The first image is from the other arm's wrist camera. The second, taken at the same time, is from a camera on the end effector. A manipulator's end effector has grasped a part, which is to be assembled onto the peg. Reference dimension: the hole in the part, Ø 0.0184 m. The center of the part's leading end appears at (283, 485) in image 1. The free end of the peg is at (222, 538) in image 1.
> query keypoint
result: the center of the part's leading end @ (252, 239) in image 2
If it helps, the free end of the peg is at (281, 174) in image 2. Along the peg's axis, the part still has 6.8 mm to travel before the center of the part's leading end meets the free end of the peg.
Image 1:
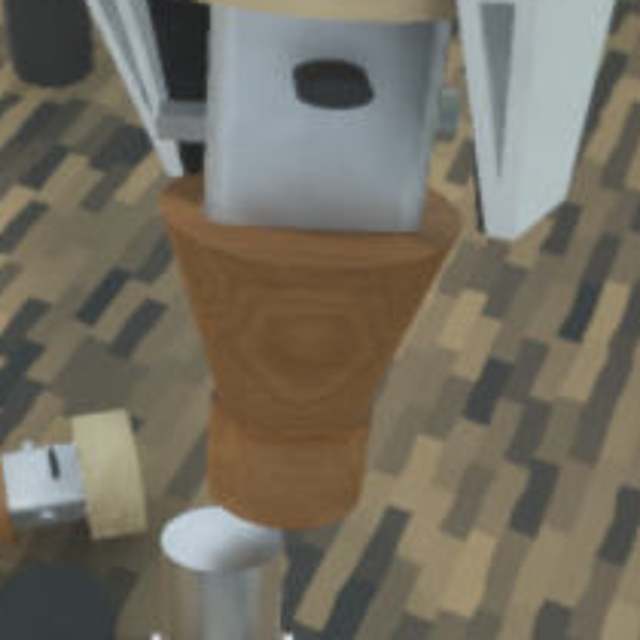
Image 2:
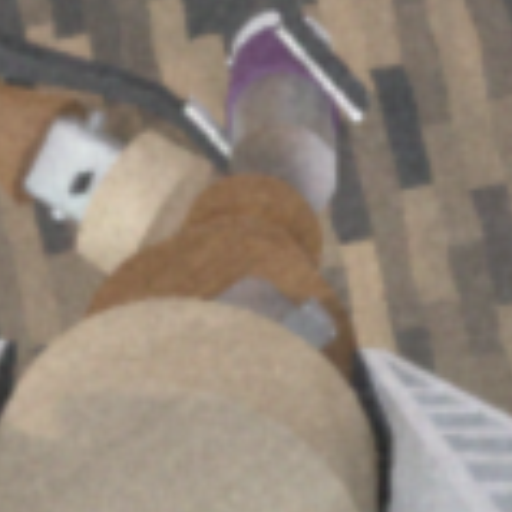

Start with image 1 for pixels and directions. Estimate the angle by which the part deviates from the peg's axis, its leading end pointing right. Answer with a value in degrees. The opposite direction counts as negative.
-3
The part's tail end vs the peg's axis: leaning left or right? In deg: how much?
3 deg right
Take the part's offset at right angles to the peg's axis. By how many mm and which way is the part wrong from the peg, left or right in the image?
8.4 mm right
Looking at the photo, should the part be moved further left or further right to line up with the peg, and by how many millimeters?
Further left, 8.4 mm
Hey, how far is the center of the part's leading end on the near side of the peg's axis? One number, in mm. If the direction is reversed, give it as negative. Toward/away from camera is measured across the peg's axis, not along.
-3.3
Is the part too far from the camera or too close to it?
Too far from the camera, by 3.3 mm.
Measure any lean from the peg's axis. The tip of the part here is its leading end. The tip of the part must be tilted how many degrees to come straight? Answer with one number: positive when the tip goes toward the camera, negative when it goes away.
+4°
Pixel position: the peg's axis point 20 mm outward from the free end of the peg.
(222, 408)
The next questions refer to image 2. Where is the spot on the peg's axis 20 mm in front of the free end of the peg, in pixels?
(280, 227)
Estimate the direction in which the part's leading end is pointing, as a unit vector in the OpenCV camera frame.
[0.09, -0.33, 0.94]
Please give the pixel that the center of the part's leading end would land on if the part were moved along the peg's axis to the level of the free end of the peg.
(253, 221)
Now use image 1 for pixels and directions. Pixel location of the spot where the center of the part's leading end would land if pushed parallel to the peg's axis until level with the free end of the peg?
(282, 526)
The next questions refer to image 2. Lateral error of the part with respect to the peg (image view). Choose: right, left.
Left
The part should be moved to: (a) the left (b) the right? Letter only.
b
